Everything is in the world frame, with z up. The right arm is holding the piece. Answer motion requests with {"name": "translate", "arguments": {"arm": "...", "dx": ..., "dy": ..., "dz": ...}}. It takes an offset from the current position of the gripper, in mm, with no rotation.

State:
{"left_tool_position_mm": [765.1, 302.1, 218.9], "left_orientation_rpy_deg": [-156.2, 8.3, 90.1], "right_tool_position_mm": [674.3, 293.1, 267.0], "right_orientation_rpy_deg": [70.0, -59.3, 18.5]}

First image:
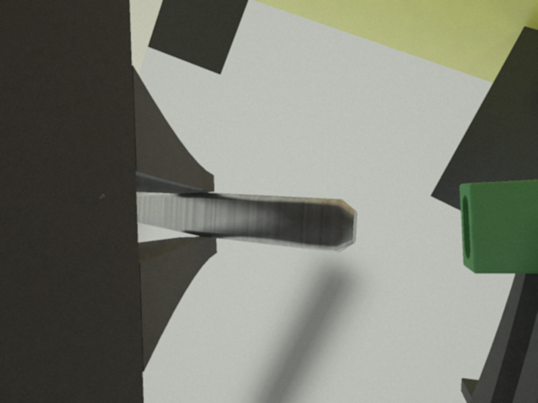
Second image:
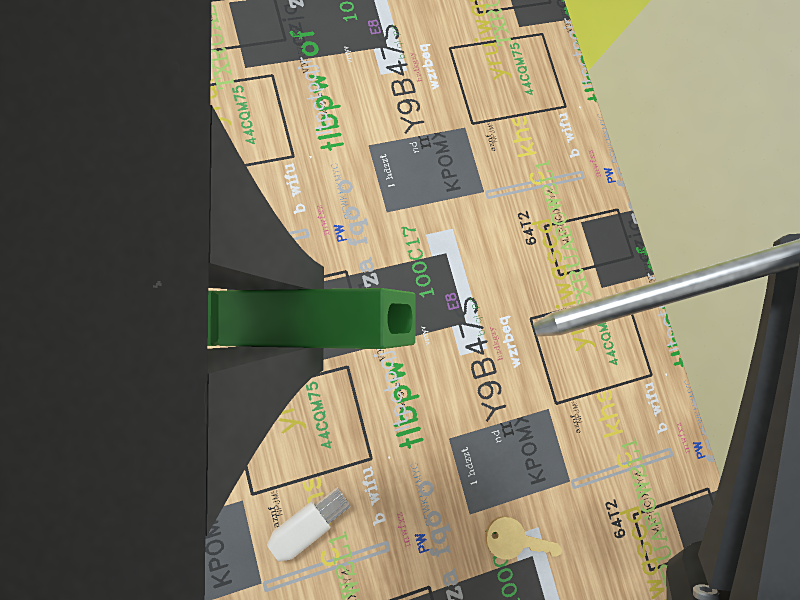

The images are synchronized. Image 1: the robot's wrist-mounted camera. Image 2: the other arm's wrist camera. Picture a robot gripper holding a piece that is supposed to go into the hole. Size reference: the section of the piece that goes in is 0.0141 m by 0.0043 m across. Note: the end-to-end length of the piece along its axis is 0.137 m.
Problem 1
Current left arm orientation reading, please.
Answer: [-156.2, 8.3, 90.1]
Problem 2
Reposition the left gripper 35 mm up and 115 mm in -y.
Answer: {"name": "translate", "arguments": {"arm": "left", "dx": 0.0, "dy": -115.0, "dz": 35.0}}
